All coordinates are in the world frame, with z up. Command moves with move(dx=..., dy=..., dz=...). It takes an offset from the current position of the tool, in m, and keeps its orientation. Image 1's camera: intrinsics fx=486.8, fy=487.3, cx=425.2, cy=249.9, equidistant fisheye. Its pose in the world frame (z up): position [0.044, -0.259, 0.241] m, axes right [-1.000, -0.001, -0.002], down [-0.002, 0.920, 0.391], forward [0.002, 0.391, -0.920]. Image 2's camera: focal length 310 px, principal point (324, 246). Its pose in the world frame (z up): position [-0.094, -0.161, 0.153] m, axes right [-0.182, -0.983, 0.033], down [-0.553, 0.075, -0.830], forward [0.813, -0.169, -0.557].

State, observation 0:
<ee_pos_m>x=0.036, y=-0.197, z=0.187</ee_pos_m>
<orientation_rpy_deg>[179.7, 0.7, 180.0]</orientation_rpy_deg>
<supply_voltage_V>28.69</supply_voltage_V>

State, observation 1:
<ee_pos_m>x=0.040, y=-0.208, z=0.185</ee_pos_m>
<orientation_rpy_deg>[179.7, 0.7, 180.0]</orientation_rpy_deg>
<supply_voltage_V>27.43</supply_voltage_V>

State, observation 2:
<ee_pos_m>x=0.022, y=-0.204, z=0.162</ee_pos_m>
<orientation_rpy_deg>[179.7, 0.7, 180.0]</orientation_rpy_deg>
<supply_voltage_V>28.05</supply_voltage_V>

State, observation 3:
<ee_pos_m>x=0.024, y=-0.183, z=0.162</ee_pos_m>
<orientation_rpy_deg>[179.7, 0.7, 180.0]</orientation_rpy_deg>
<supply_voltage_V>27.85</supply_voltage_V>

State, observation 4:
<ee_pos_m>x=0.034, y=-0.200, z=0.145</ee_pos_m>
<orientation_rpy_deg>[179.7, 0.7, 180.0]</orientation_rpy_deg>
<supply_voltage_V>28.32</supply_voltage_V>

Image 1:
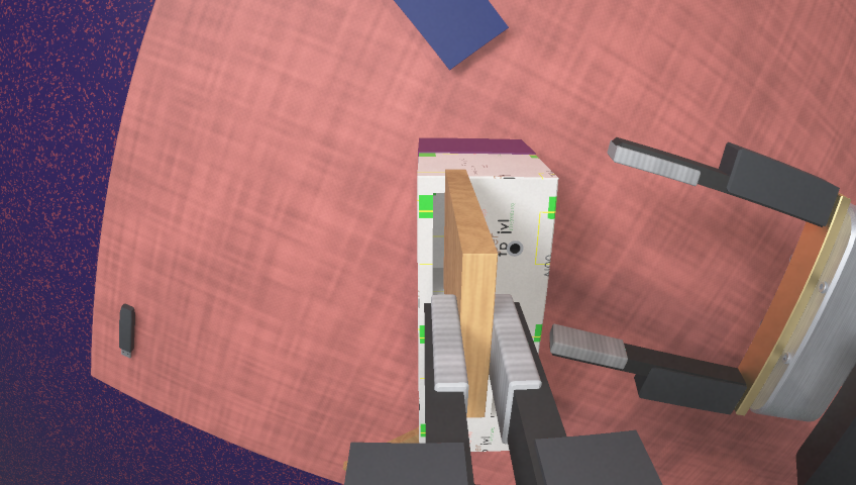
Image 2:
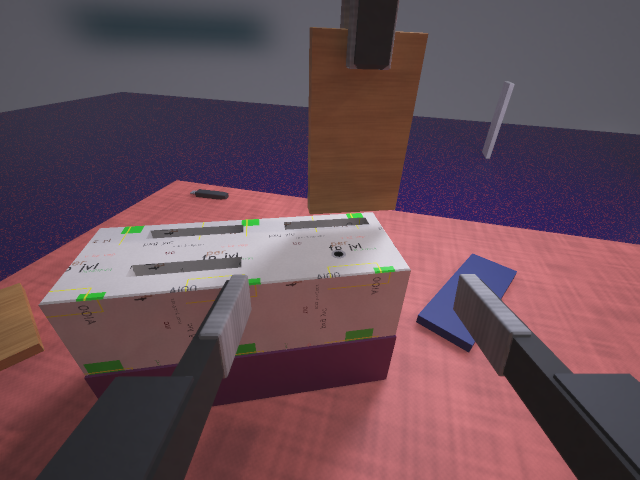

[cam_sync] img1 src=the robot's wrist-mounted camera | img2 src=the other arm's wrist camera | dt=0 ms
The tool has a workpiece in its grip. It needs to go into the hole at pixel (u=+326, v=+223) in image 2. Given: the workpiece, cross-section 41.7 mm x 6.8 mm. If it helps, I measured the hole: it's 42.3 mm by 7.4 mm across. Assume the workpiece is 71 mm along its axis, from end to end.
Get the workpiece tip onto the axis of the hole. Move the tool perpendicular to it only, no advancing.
move(dx=0.004, dy=0.011, dz=0.000)

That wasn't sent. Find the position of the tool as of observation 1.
x=0.040, y=-0.208, z=0.185
